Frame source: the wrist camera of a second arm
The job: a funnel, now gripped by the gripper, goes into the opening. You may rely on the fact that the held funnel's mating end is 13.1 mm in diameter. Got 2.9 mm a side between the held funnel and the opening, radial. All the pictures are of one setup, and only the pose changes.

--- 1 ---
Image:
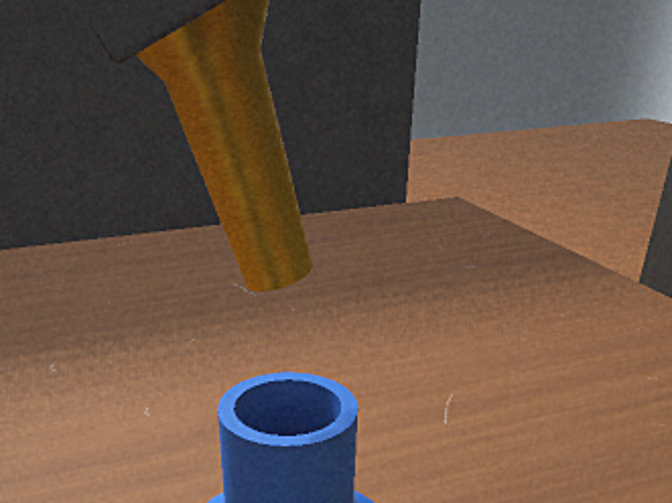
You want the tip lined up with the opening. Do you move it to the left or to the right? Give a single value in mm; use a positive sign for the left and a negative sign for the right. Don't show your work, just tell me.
-1
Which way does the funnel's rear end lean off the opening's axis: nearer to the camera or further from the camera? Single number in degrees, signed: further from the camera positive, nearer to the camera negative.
-1
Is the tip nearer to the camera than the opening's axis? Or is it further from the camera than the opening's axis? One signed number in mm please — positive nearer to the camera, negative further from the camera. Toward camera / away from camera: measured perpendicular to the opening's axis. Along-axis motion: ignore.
5
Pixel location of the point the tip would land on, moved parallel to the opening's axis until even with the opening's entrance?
(282, 421)
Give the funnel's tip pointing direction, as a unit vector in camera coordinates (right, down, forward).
[0.29, 0.81, 0.52]
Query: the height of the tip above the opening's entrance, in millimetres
26

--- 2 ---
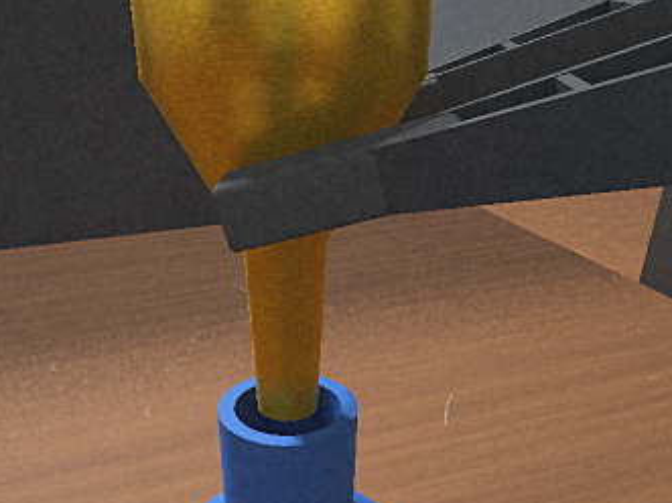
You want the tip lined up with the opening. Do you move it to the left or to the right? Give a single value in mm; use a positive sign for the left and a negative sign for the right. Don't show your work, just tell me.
0
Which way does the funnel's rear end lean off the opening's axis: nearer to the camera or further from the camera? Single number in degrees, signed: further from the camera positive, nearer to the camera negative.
0
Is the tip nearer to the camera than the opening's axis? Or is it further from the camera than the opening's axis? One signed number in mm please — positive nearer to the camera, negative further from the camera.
0
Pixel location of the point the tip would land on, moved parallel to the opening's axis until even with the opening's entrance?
(287, 406)
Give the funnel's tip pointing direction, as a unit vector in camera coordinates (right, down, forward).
[0.02, 0.85, 0.52]
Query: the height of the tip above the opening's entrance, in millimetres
0

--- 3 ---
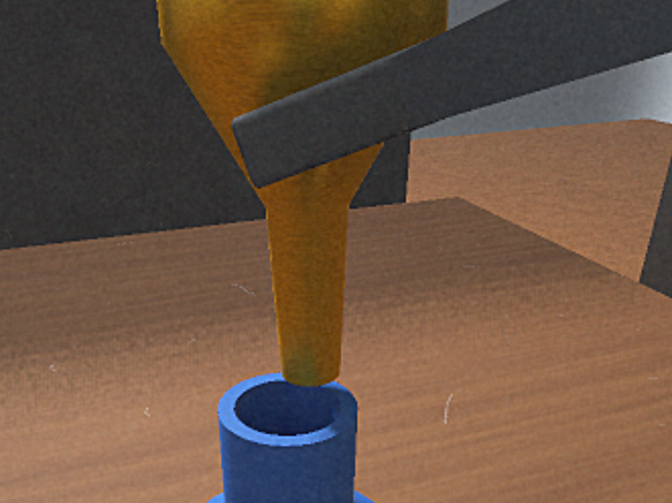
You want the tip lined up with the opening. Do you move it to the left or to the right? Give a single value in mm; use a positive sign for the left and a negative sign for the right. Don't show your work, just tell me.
4
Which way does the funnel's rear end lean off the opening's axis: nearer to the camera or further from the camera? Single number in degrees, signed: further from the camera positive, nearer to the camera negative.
-1
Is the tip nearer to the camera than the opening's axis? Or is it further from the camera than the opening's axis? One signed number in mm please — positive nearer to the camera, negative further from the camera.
-5
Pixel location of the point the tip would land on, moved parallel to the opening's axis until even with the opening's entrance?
(310, 392)
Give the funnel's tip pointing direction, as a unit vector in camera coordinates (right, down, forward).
[0.04, 0.85, 0.53]
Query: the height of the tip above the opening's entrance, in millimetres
4

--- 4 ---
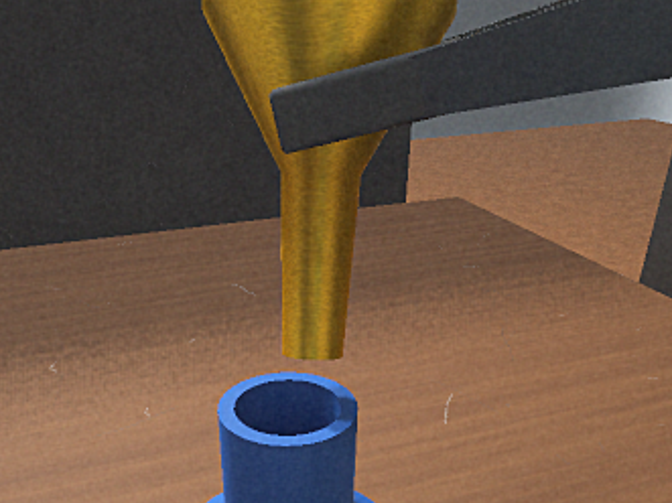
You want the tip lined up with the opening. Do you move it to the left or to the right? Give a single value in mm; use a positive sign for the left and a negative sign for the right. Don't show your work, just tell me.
4
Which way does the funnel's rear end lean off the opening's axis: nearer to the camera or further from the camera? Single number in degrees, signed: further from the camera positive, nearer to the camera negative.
17
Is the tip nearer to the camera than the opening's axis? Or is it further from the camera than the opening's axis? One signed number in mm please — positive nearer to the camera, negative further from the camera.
-3
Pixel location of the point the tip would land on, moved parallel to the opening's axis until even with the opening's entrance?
(312, 396)
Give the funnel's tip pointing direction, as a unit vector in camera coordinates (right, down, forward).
[-0.03, 0.97, 0.24]
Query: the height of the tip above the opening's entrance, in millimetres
8

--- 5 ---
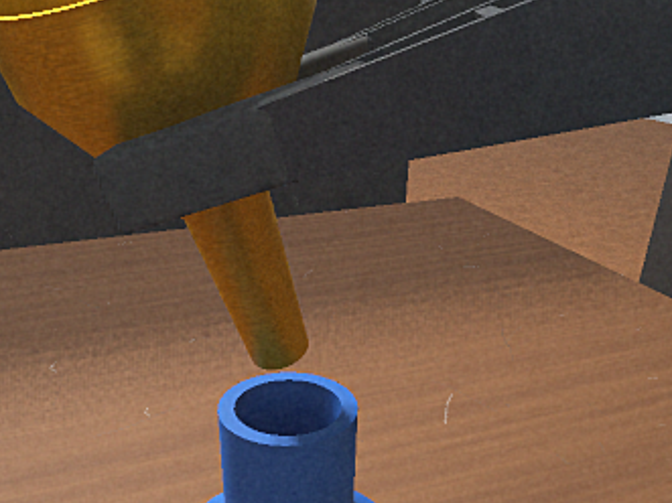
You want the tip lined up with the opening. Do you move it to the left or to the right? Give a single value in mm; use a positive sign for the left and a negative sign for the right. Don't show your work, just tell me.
-1
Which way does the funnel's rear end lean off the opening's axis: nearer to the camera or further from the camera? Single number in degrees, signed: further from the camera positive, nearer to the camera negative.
-15
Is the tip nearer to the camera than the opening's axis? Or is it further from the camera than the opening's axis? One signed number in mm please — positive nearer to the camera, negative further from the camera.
-4
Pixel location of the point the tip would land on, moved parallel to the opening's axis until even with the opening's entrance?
(280, 394)
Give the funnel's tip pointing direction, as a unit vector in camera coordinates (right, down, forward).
[0.26, 0.66, 0.70]
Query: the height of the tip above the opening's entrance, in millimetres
9

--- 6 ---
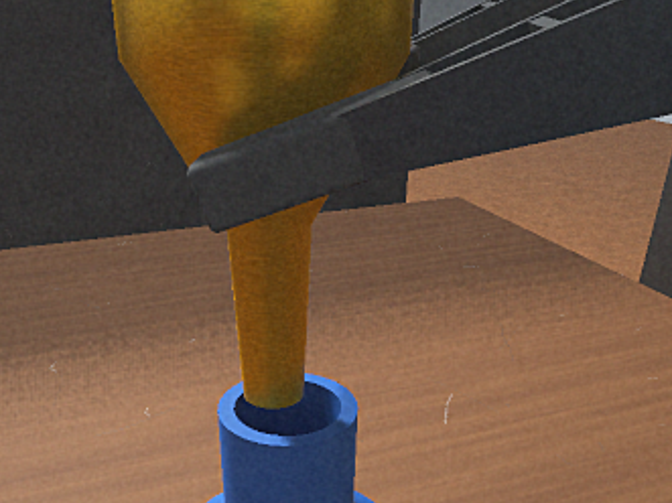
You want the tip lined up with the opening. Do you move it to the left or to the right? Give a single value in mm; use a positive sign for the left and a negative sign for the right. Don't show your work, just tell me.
-2
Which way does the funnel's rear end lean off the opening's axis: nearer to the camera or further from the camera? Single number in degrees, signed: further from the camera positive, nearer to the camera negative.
0
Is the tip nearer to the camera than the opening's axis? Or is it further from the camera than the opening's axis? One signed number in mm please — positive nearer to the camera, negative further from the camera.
0
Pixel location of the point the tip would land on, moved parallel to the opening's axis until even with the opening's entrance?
(273, 405)
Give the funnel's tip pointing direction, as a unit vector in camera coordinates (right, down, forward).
[0.02, 0.86, 0.52]
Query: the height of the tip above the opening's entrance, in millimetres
3

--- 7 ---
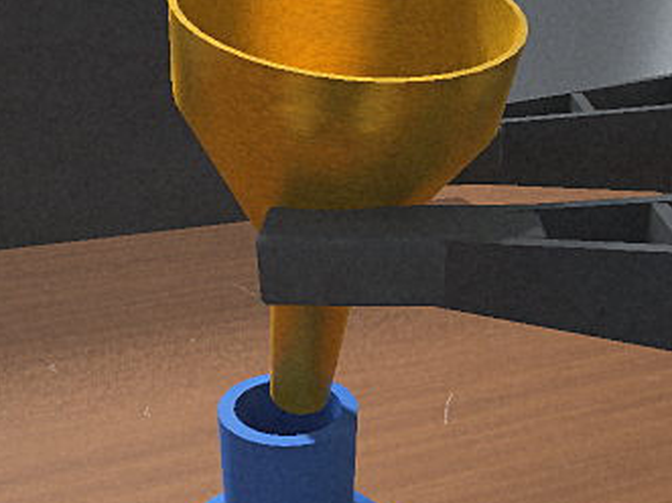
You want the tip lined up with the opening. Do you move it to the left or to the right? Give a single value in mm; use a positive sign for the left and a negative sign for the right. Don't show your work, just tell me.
2
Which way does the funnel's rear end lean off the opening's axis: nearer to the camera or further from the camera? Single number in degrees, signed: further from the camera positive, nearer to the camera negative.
-17
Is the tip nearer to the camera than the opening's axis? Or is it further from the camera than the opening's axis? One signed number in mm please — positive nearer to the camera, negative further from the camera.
-1
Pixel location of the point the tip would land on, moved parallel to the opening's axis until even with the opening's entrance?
(299, 402)
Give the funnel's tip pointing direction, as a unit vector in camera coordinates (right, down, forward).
[-0.06, 0.66, 0.75]
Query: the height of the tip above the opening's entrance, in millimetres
2

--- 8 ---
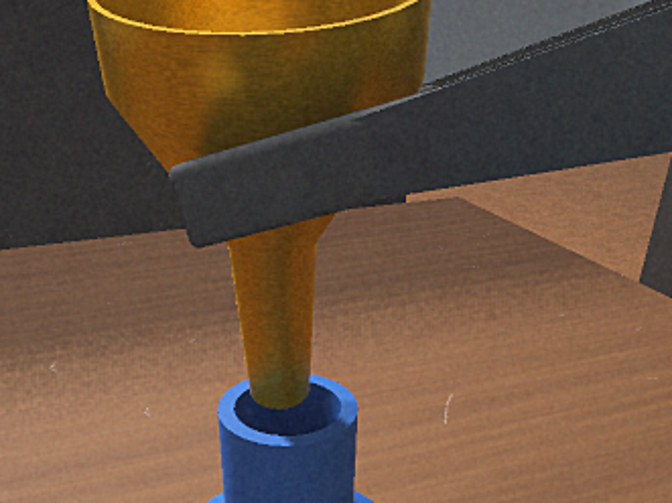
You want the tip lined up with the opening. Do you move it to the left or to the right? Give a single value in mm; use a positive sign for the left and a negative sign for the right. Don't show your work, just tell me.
-1
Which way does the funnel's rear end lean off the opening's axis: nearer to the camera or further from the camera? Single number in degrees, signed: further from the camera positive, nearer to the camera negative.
-13
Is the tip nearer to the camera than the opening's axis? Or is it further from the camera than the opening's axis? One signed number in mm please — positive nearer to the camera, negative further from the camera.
-1
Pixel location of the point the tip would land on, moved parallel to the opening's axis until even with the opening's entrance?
(279, 402)
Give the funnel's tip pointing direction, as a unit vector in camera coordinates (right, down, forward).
[0.03, 0.72, 0.70]
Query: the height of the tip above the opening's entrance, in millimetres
3
